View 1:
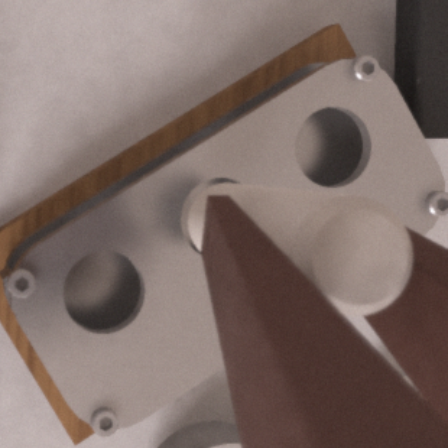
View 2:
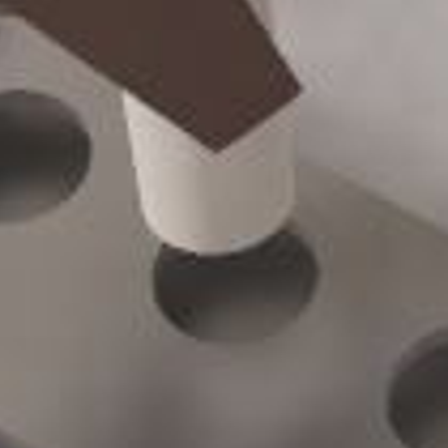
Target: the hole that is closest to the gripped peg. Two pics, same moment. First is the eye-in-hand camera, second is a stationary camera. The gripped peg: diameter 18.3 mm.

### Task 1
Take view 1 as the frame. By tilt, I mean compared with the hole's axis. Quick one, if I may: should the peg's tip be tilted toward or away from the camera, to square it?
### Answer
Toward

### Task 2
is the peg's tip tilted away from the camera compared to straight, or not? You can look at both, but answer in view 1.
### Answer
yes

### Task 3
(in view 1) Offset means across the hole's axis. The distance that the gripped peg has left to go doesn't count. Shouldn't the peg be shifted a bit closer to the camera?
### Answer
No
